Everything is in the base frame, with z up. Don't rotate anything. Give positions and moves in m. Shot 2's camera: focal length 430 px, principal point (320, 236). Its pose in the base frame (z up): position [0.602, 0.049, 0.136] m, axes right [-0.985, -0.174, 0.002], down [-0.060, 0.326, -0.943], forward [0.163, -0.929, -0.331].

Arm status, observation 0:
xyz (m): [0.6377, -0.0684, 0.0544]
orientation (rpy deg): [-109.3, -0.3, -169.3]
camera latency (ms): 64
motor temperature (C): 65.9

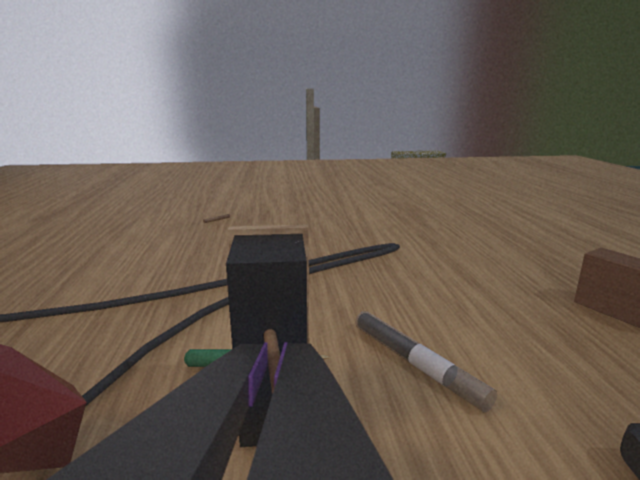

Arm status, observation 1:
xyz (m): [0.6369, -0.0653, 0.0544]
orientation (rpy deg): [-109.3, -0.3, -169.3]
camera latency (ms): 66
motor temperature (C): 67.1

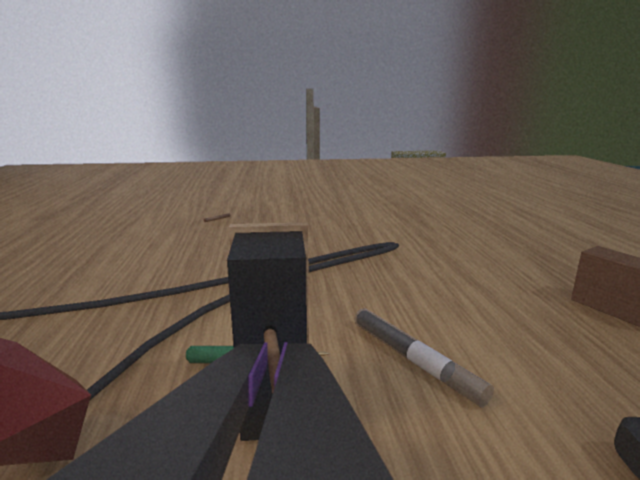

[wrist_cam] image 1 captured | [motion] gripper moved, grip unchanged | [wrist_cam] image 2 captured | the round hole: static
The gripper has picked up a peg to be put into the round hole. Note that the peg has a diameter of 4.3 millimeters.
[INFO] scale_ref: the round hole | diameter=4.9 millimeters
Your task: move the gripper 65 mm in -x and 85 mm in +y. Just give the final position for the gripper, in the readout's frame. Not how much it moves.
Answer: [0.5719, 0.0197, 0.0544]
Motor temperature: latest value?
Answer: 67.1 C
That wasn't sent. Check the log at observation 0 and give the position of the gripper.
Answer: [0.6377, -0.0684, 0.0544]
